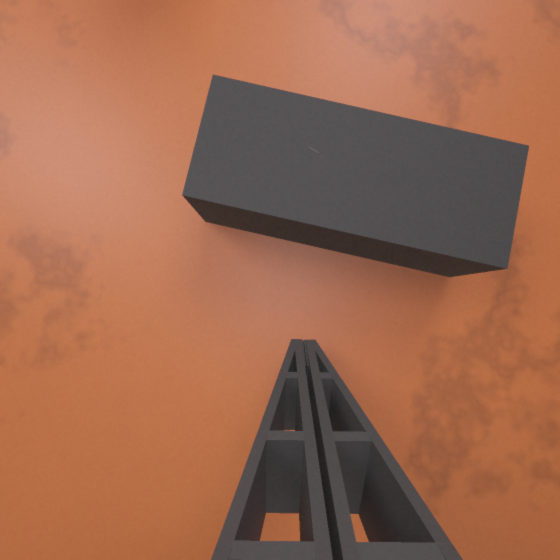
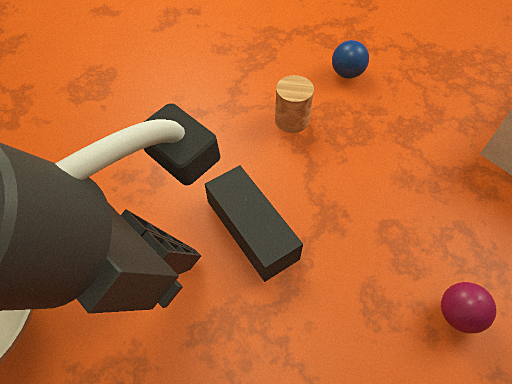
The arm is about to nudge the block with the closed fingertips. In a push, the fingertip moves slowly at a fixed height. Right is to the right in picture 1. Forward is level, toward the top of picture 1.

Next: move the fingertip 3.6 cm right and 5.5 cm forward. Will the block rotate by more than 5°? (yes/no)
yes

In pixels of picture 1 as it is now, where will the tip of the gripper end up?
[397, 211]

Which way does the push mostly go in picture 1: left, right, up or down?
up

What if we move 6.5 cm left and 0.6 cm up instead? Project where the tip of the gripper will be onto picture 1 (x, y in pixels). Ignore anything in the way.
[115, 361]

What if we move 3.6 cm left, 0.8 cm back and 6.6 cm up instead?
[110, 478]

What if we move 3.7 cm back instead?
[302, 461]
